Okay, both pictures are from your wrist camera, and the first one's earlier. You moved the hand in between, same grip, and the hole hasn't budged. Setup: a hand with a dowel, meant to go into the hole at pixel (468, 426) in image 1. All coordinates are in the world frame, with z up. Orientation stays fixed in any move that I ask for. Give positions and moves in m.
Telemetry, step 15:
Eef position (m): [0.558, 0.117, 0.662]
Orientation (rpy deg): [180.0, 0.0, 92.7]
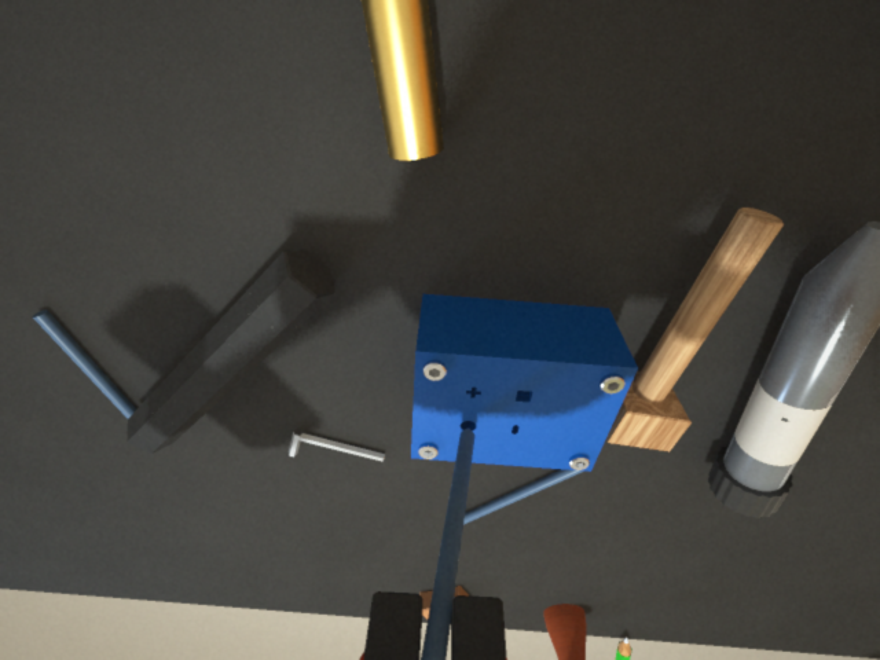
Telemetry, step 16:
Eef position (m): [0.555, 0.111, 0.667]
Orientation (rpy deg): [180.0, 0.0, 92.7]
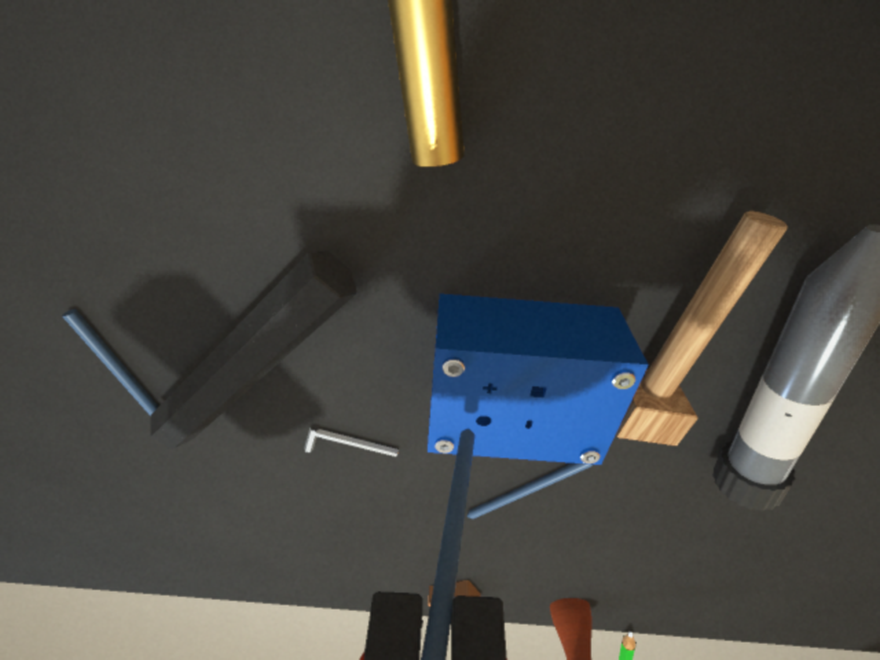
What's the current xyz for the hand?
[0.555, 0.111, 0.667]
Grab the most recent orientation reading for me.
[180.0, 0.0, 92.7]
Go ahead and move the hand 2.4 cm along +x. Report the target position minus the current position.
[0.024, 0.000, 0.000]
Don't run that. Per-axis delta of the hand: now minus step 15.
[-0.003, -0.006, 0.005]
